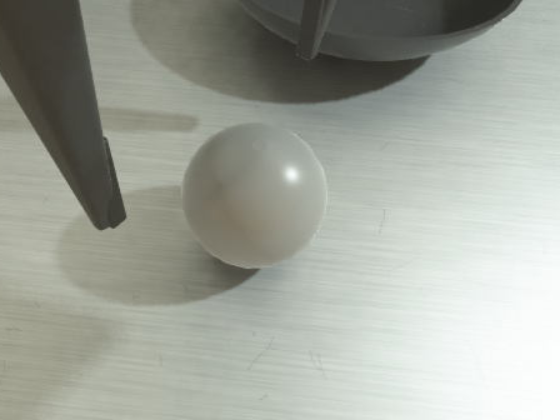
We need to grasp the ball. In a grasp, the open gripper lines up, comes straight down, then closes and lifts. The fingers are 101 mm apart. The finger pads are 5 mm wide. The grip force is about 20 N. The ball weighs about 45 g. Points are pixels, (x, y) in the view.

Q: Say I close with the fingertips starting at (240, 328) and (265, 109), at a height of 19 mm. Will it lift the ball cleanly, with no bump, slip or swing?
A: Yes.
